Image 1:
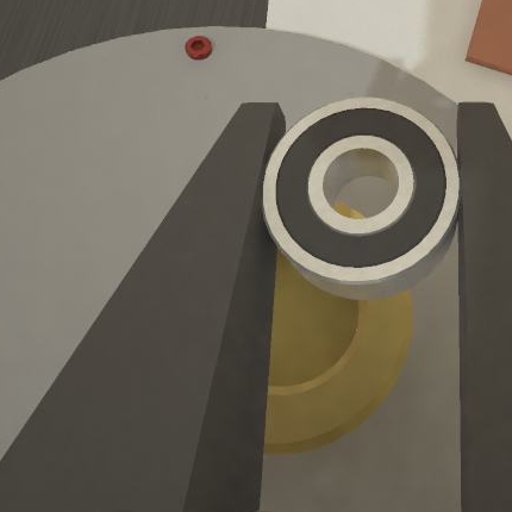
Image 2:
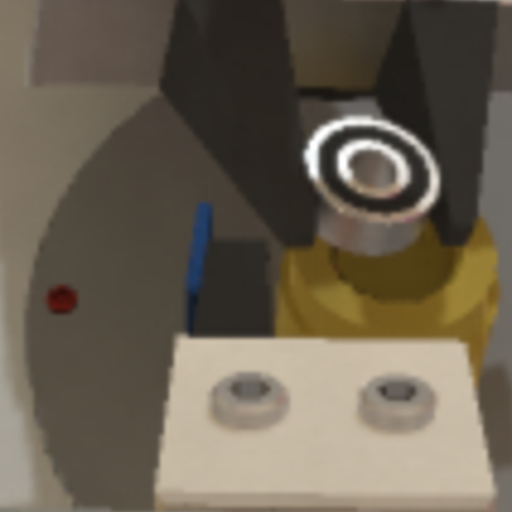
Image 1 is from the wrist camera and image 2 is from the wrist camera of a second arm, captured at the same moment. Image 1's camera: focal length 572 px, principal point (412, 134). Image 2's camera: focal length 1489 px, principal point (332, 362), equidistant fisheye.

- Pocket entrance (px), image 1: (287, 306)
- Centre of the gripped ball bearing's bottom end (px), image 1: (368, 207)
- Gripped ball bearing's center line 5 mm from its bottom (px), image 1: (363, 193)
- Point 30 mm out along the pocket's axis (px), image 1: (268, 264)
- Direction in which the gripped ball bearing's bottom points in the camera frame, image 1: [0.03, 0.45, 0.89]
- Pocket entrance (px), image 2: (395, 248)
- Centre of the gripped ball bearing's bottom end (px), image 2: (360, 201)
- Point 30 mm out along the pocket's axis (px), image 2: (414, 135)
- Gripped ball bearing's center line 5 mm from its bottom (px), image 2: (368, 181)
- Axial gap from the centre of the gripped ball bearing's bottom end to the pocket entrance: 0.0247 m
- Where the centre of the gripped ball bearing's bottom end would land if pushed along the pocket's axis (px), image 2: (348, 293)
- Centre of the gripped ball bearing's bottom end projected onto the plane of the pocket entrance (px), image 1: (359, 254)

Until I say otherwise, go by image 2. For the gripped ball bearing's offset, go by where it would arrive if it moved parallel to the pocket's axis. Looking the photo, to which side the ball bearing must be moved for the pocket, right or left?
Right

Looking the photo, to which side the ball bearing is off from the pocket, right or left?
Left

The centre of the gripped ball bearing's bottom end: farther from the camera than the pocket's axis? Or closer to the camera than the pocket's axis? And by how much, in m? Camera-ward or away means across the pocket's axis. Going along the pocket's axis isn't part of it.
0.0116 m closer

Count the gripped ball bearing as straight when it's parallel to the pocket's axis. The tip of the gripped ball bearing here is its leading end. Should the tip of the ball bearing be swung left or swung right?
It should be swung right.

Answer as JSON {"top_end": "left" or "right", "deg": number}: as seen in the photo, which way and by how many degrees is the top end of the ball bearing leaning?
{"top_end": "right", "deg": 9.0}

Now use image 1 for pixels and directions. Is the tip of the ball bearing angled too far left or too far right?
Too far right
